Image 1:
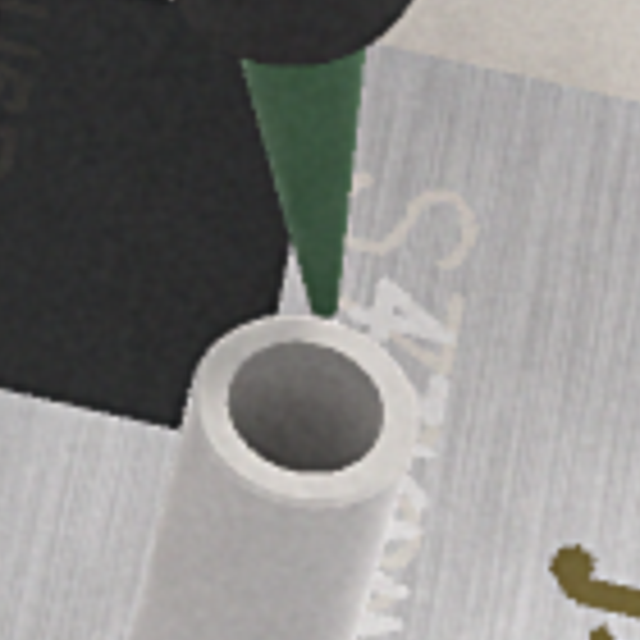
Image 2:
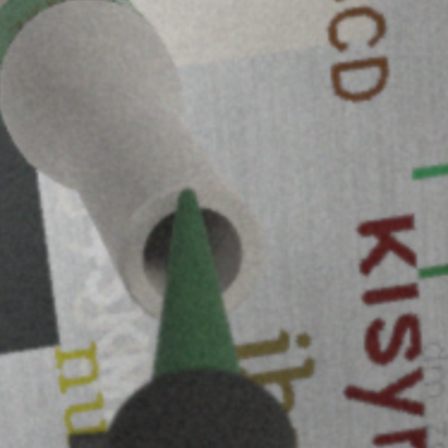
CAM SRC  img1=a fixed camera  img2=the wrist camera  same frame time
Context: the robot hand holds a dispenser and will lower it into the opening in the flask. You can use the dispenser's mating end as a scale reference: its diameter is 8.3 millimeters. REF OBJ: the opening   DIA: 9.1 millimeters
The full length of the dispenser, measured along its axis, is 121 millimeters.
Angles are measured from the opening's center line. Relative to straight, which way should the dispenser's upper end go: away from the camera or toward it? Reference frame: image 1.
Its upper end should go away from the camera.

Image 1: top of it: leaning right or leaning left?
left

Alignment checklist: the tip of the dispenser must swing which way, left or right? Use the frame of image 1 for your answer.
left

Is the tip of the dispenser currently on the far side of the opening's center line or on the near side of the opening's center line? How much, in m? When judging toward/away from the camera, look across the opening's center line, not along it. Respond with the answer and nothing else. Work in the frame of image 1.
Far side, 0.006 m

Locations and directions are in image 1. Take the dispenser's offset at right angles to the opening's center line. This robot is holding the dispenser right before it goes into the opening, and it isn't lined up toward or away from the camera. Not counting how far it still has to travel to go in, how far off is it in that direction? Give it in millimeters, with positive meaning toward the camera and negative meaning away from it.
-6 mm

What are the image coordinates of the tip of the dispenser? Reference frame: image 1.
[324, 306]

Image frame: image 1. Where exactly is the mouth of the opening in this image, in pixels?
[305, 407]

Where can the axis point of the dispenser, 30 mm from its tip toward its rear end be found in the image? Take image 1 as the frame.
[304, 63]

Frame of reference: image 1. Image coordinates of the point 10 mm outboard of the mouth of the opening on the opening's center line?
[332, 311]

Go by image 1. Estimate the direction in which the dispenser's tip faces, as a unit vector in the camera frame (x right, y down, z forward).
[0.16, 0.48, 0.86]

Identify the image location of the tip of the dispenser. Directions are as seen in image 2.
[187, 196]

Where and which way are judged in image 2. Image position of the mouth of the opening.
[192, 256]

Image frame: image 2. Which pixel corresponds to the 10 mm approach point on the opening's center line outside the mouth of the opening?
[212, 288]

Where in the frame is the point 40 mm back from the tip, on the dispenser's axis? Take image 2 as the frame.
[199, 435]

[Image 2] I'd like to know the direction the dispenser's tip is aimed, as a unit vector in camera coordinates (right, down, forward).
[0.02, -0.57, 0.82]

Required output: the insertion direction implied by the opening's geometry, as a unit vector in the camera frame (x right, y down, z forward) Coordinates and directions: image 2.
[-0.12, -0.40, 0.91]

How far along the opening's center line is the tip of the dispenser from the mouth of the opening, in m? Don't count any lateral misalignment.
0.002 m

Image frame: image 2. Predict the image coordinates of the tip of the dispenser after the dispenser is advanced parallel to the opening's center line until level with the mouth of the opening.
[183, 191]

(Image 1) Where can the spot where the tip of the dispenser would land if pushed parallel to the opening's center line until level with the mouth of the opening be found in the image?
[319, 323]

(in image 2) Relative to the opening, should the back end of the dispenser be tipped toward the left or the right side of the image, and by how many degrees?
Toward the right side, 8 degrees
